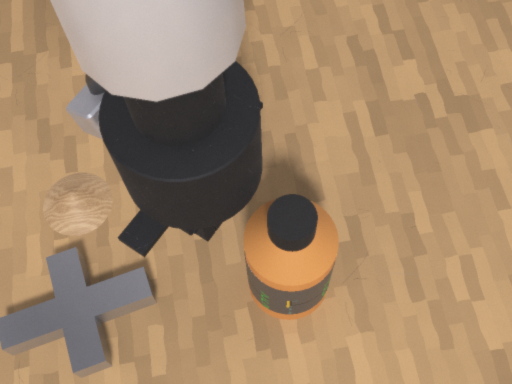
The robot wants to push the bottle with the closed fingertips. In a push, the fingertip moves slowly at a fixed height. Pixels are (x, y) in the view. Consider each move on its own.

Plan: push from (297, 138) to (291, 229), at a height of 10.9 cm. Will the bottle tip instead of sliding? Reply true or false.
true

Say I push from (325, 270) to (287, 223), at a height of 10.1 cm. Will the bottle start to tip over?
Yes.
